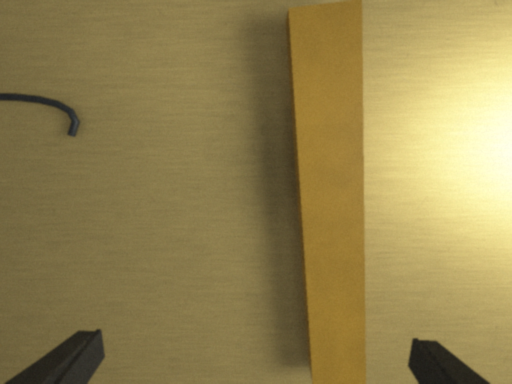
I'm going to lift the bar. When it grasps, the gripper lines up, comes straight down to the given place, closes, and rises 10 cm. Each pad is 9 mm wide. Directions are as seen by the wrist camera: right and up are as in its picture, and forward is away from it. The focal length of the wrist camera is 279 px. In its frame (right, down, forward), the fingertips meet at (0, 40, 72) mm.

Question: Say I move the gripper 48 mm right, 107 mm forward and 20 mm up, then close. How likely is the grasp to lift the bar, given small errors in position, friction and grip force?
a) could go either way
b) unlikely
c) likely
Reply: a
